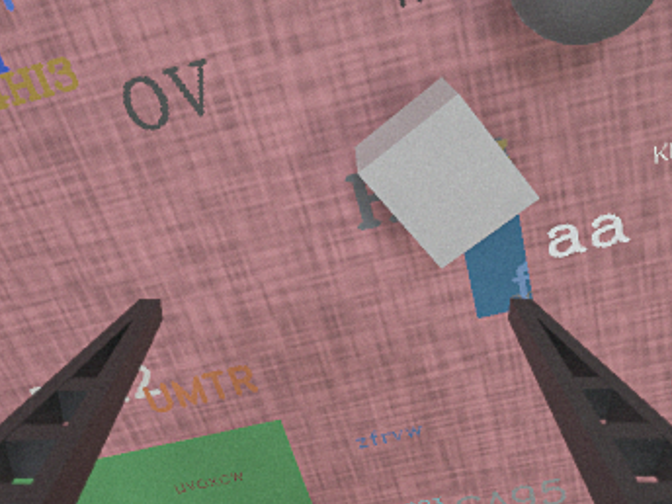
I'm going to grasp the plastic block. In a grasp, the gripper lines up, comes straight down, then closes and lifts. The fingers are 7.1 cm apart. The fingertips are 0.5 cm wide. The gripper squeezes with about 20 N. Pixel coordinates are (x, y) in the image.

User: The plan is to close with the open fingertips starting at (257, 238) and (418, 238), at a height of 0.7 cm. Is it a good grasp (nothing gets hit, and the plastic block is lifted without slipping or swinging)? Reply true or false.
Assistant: false
